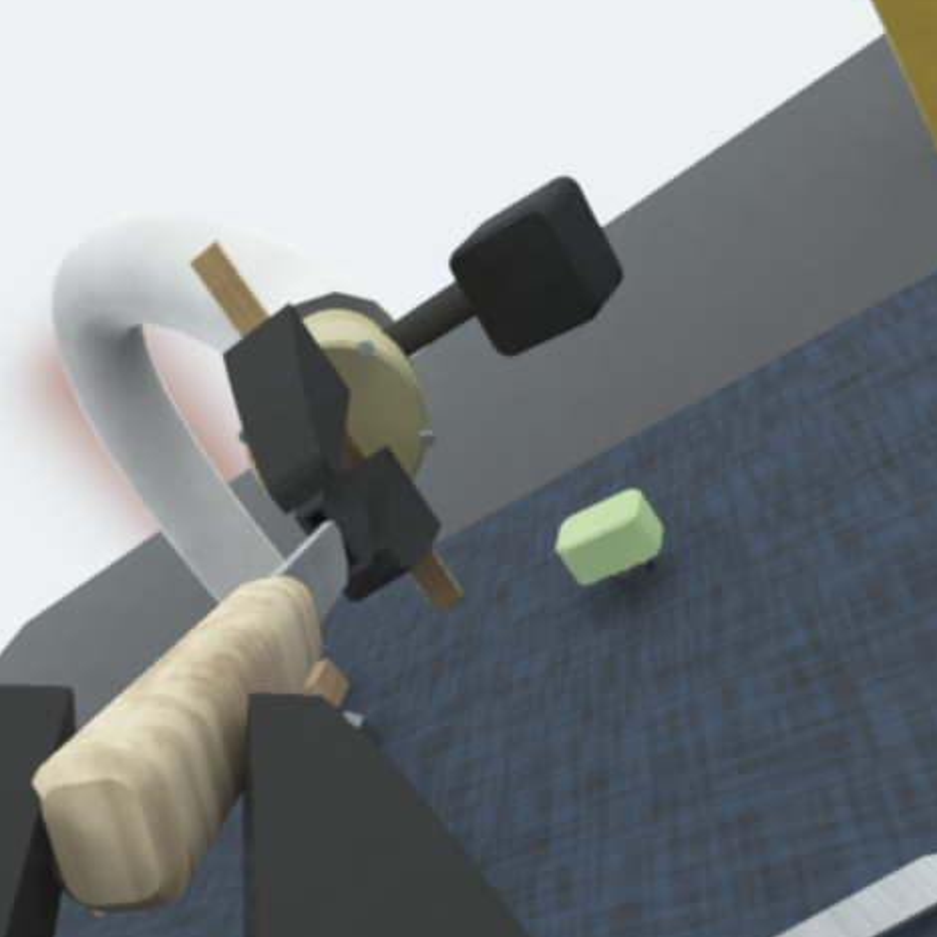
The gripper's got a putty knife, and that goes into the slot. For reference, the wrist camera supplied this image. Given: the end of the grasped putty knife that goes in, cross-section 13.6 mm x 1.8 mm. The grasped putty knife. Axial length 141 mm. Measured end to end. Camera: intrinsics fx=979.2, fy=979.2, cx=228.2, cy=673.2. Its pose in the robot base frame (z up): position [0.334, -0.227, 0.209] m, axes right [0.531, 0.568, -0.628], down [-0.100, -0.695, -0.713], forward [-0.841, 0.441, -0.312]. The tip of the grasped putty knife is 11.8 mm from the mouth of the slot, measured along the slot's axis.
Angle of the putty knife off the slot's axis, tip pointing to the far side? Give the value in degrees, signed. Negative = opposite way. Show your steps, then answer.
Tip at (341, 546)
50 mm back along its center line: (298, 598)
If it were straight, that would be at (343, 650)
The difference has a component of 48.4 px to the near side
At about 5.25 px/mm, that's 48.4 / 5.25 = 9.2 mm
Its back end leans asin(9.2 / 50) = 11° that way, so its tip points to the far side
=> 11
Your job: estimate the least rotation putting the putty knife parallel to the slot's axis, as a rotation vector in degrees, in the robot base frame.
[11, 9, 1]
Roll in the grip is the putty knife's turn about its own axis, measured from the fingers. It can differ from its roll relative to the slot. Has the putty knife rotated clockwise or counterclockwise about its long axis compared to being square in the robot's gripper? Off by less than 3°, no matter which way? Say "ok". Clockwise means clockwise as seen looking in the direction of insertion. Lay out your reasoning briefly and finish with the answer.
Across its tip, its midline runs from (338, 532) to (344, 560)
Square in the fingers, that would run from (342, 531) to (340, 561)
So it's rolled about 17° counterclockwise
=> counterclockwise
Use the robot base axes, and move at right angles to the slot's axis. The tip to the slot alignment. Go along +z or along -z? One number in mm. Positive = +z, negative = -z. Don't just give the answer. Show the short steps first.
Move right ≈ -1.8 mm, along [0.62, 0.52, -0.58]
Move to the far side ≈ 3.5 mm, along [-0.45, -0.37, -0.81]
z: -1.8 × -0.58 + 3.5 × -0.81 = -1.8 mm
=> -1.8
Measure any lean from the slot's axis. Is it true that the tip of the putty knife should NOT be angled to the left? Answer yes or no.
no
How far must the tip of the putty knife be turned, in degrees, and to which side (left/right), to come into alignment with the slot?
9 degrees, left
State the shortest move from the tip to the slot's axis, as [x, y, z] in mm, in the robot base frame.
[-2.7, -2.2, -1.9]
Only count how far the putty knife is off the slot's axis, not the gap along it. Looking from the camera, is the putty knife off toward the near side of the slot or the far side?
Near side
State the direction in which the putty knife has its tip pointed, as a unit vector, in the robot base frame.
[-0.61, 0.76, -0.23]
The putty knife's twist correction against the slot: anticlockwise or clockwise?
The twist correction is anticlockwise.
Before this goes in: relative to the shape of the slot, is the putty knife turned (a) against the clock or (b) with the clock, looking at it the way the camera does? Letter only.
b
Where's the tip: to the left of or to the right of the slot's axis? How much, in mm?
1.8 mm right
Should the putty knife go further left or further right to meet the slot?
left
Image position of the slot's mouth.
(333, 542)
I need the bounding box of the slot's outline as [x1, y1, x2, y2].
[306, 511, 359, 573]
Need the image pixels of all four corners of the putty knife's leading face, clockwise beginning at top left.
(336, 532), (340, 531), (346, 560), (342, 561)
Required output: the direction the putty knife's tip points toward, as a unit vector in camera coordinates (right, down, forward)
[0.25, -0.30, 0.92]
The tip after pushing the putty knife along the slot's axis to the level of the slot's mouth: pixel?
(340, 528)
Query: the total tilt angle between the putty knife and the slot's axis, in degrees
14
